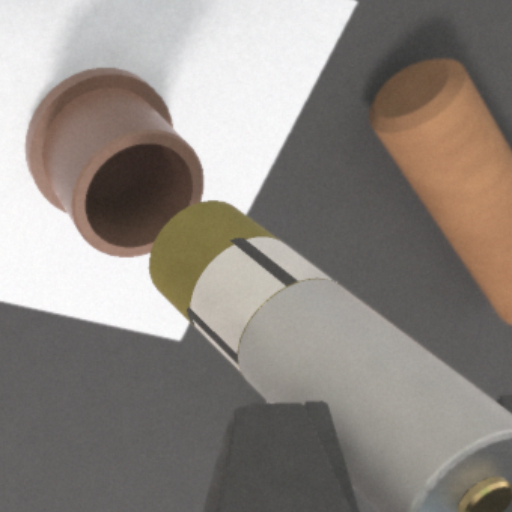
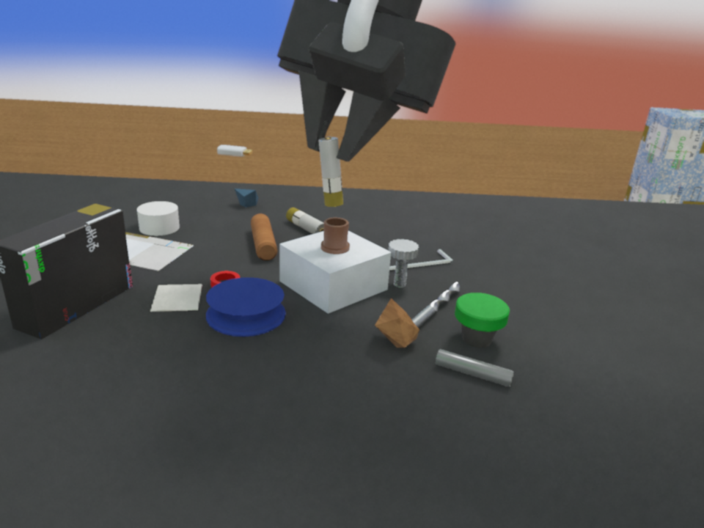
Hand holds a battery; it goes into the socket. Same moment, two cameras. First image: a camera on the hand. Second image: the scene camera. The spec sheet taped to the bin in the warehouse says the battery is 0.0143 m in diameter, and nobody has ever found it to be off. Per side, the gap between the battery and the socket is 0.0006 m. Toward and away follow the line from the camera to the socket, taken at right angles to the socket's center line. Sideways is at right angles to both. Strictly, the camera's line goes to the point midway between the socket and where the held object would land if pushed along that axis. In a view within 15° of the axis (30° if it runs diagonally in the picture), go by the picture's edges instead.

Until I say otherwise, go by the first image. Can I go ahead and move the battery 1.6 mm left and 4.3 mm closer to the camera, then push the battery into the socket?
Not yet. Swing the battery's back end 6° left and 6° closer to the camera, pivoting on its tip. Then make that move, and push it straight in.
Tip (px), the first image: (197, 250)
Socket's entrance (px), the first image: (139, 197)
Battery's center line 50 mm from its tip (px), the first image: (479, 496)
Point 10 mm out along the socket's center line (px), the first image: (162, 227)
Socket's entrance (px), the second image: (336, 221)
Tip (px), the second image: (334, 204)
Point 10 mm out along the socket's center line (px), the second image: (336, 209)
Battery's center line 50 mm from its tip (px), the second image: (328, 138)
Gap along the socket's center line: 12.7 mm
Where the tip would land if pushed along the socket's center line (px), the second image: (333, 219)
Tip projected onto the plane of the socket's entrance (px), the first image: (164, 210)
